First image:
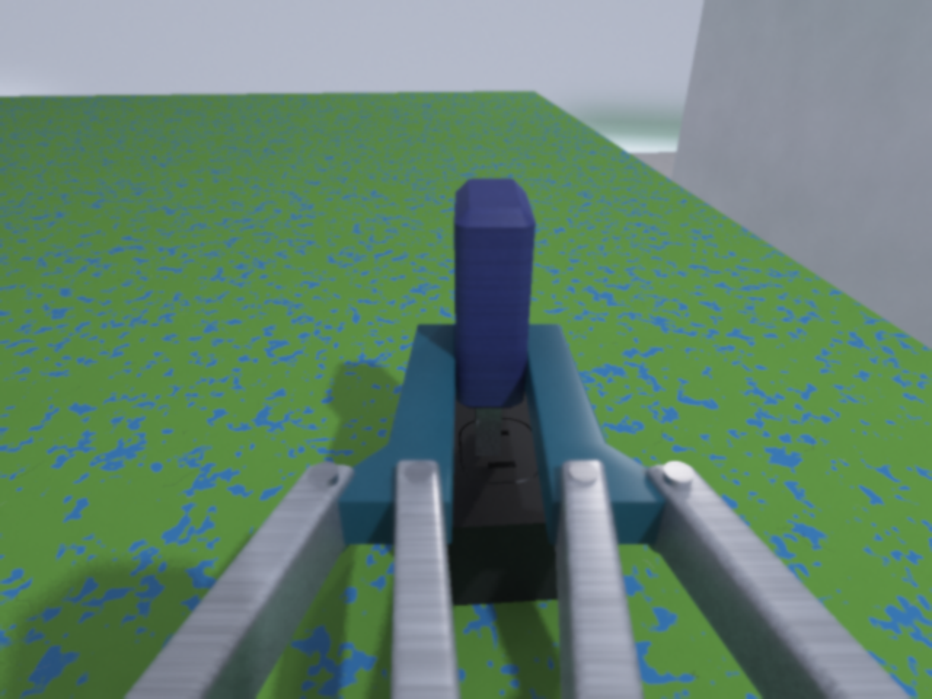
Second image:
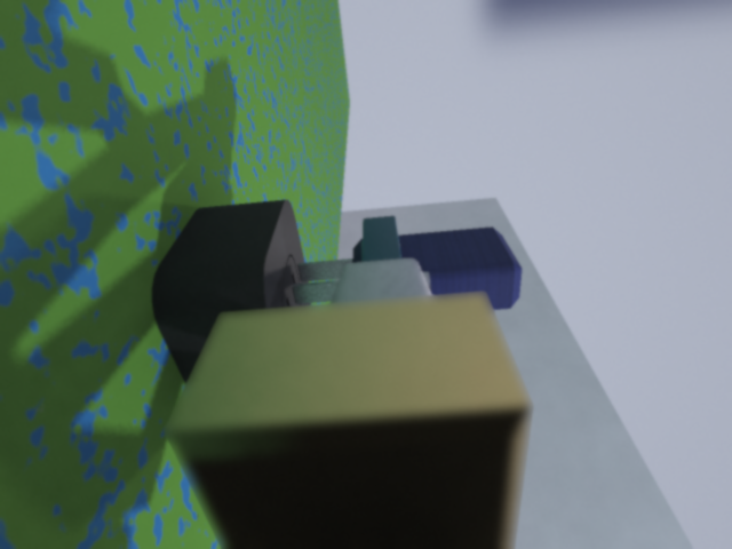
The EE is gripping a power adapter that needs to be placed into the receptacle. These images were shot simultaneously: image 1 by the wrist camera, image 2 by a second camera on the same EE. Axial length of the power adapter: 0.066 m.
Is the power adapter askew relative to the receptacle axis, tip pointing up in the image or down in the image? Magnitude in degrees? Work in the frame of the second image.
0°
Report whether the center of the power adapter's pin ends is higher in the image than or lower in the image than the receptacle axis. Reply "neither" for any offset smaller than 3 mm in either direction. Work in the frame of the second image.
higher
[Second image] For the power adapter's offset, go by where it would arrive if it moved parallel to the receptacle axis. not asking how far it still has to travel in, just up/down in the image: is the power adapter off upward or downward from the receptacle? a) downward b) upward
b
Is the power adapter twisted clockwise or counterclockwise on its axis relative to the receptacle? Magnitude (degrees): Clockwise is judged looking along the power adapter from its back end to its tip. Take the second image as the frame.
clockwise, 4°
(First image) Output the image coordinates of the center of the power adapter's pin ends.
(486, 438)
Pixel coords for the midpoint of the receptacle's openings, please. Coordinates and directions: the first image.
(498, 448)
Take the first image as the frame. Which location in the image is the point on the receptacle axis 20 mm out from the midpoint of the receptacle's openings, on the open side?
(501, 386)
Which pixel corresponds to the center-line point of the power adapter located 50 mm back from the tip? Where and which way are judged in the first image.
(491, 263)
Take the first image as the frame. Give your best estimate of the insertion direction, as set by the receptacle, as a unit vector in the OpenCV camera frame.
[0.00, 0.86, 0.51]
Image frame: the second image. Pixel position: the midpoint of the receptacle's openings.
(292, 295)
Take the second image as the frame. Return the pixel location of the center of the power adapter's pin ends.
(296, 283)
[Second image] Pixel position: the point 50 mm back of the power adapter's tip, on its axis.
(457, 269)
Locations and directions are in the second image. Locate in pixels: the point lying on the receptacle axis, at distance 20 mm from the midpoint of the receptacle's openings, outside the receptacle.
(355, 290)
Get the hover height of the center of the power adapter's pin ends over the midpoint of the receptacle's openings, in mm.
2 mm
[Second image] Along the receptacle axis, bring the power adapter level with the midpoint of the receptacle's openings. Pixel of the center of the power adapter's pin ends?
(291, 283)
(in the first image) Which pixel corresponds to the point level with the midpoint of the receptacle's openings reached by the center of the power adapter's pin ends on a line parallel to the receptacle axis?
(486, 443)
